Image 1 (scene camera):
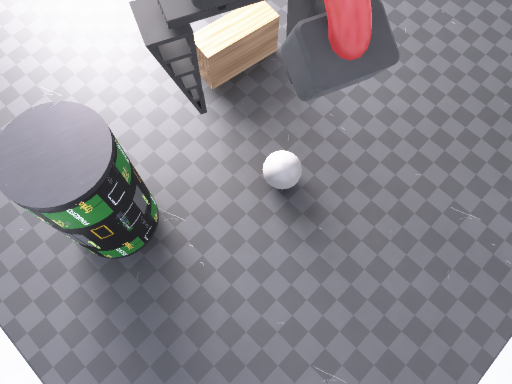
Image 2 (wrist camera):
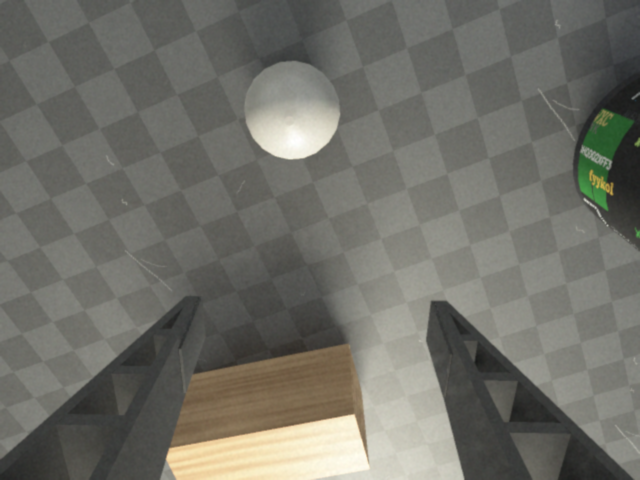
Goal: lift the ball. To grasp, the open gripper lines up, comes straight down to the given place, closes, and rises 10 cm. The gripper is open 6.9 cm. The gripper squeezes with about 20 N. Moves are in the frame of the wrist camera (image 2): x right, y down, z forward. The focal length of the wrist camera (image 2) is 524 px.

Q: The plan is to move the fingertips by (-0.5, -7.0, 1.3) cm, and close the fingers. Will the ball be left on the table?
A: No.
